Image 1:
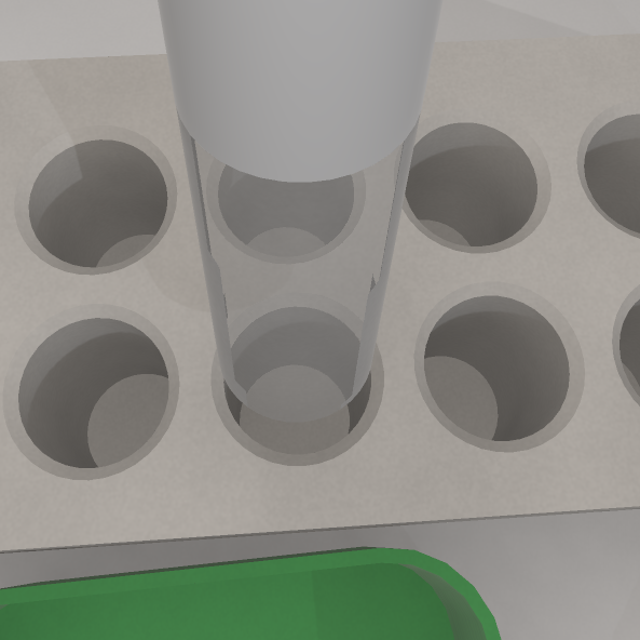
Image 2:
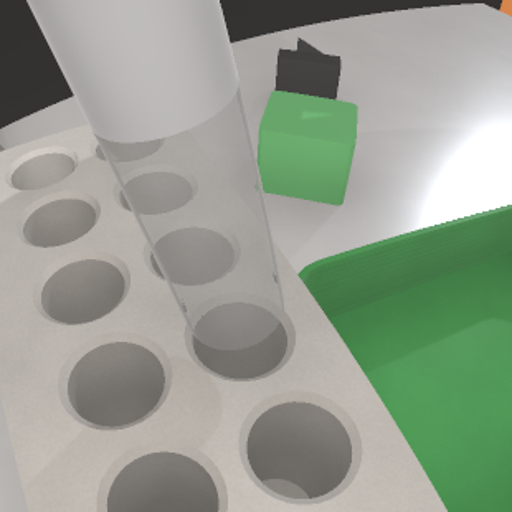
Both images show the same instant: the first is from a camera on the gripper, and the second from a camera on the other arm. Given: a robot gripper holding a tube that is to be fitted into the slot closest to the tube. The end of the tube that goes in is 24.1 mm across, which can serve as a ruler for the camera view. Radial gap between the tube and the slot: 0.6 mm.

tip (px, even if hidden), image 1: [295, 350]
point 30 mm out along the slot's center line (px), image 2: [245, 250]
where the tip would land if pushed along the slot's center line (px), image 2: [233, 337]
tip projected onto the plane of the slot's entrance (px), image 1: [295, 364]
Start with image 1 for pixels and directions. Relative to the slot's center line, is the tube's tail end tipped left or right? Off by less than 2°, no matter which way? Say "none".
none
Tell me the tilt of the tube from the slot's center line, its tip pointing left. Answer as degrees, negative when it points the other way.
0
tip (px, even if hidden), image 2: [235, 309]
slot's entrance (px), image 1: [297, 376]
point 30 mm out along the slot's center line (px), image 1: [300, 335]
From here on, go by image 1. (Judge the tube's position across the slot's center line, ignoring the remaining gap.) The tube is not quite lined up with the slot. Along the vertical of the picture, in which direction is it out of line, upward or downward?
Upward
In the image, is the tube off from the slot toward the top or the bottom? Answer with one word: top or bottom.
top
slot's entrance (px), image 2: [240, 334]
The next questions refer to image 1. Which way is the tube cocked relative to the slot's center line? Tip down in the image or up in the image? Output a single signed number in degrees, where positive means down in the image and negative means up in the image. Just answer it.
13
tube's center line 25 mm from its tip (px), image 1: [296, 269]
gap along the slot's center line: 11.4 mm
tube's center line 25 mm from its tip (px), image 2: [212, 240]
